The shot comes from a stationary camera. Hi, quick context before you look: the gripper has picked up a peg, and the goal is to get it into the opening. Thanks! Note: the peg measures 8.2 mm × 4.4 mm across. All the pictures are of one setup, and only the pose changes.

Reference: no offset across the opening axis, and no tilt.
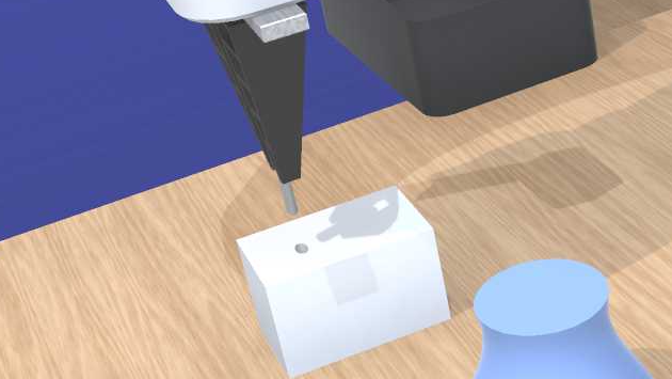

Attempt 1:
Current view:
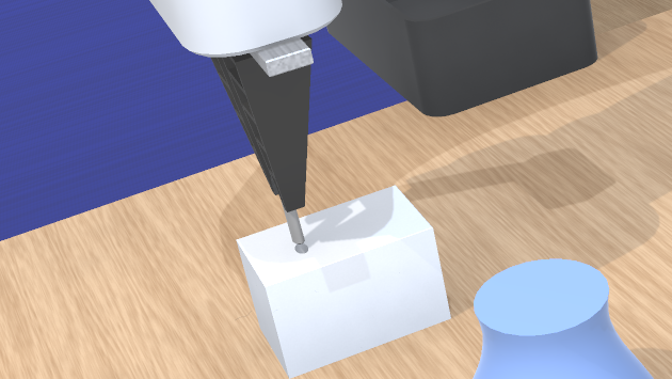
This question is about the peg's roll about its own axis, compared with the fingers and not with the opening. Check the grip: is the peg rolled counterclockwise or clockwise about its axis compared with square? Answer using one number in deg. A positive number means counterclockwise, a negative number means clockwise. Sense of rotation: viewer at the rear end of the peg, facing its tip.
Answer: 7
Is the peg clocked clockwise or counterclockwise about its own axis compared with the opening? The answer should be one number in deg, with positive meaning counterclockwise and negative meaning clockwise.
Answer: 7
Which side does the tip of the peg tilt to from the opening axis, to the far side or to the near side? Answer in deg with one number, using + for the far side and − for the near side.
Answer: -11

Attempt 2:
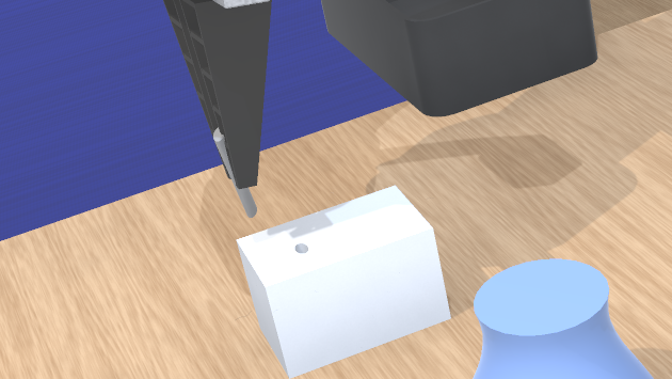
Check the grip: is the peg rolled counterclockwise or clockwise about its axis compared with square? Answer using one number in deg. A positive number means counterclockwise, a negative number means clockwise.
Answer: -24
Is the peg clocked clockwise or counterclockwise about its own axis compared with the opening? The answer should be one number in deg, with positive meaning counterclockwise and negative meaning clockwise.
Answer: -21
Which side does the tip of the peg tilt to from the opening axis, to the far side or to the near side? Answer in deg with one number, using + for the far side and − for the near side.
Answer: 13

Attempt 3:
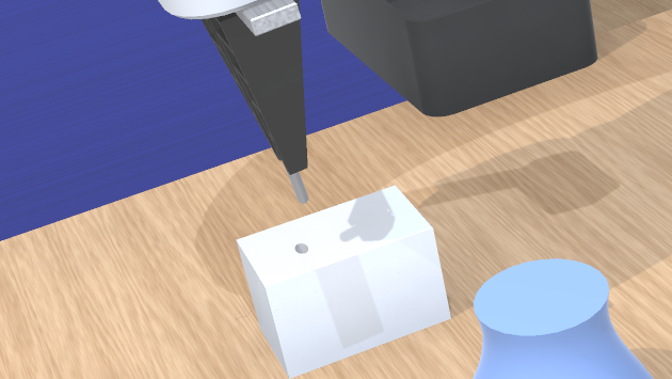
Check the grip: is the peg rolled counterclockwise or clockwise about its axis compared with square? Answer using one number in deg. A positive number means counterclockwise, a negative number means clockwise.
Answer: -8
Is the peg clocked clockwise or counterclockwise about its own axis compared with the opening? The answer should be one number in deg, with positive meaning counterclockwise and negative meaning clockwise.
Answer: -7
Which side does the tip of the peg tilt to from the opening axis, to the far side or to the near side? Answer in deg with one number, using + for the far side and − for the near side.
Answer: 4

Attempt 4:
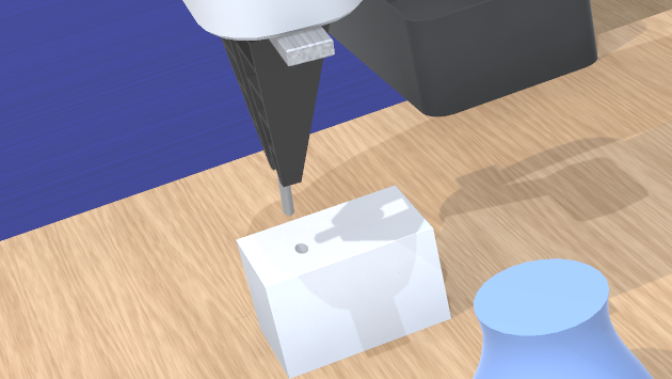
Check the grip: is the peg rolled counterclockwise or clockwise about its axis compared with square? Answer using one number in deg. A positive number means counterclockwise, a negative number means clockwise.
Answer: -7
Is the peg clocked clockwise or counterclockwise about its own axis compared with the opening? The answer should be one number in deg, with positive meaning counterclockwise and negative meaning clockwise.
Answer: -7
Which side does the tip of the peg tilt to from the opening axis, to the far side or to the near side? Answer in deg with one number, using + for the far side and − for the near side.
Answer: 5

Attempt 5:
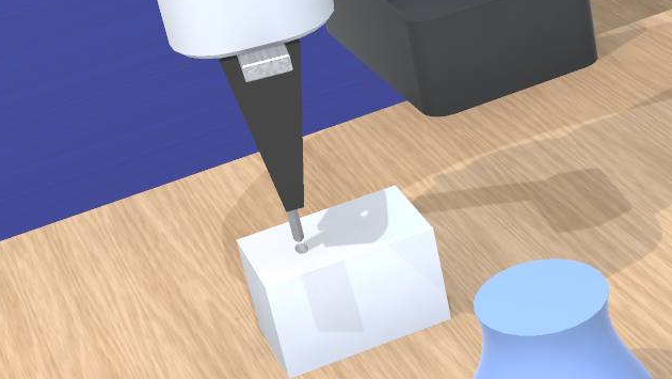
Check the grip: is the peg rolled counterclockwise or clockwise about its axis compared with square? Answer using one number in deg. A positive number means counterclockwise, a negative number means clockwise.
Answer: 0
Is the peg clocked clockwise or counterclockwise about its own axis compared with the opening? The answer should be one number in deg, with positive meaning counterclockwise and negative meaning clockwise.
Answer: -8
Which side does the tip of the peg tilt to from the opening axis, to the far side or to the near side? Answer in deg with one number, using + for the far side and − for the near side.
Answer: 0

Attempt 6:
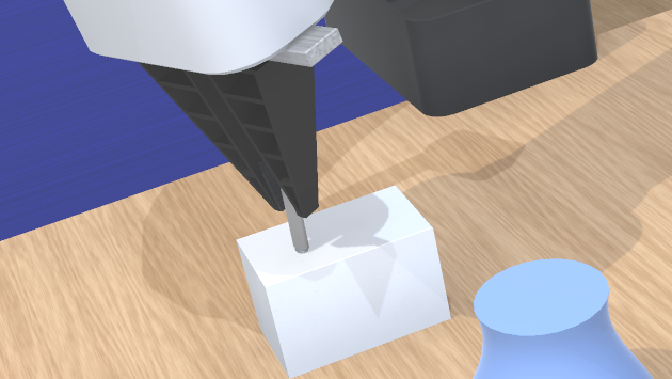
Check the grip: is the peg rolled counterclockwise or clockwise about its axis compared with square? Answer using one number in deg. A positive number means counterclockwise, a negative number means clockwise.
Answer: 0
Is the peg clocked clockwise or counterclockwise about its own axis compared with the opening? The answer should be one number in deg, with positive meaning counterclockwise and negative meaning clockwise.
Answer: 25
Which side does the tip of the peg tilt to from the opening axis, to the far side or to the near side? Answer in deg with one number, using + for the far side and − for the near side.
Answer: -1

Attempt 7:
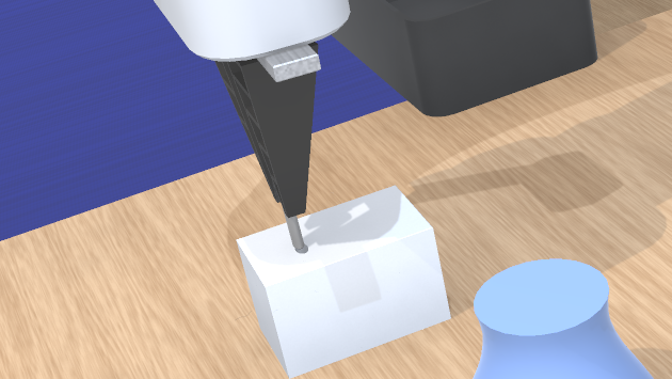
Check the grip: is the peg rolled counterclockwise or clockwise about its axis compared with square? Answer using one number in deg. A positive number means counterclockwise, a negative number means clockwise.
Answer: 0
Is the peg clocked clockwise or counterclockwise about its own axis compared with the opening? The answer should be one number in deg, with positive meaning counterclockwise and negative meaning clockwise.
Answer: 0
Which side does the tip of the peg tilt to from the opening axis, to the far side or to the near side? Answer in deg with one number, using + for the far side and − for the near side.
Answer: -5
